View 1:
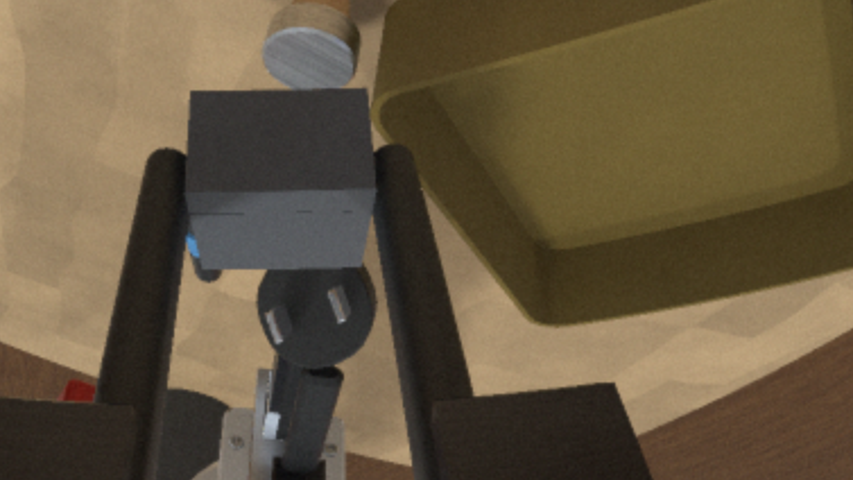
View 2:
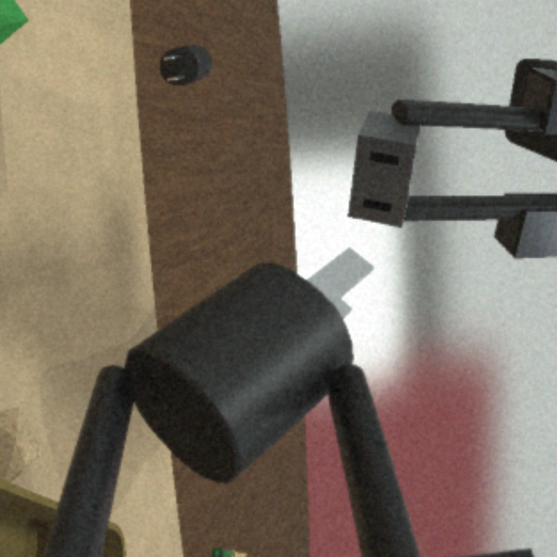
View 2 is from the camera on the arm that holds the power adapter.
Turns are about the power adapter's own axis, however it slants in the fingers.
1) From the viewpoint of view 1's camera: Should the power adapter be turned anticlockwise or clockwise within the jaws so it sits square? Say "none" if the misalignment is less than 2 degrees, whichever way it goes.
clockwise
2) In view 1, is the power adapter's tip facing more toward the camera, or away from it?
toward
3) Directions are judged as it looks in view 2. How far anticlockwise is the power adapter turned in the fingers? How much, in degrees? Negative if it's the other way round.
-15
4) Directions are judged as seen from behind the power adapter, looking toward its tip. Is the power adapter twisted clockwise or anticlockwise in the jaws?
clockwise
